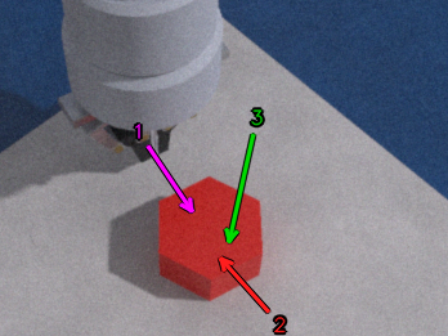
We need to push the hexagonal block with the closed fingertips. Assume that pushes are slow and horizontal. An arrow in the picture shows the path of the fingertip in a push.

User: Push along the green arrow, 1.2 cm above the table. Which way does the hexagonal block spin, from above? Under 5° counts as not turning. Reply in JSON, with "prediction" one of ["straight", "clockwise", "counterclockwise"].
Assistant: {"prediction": "clockwise"}
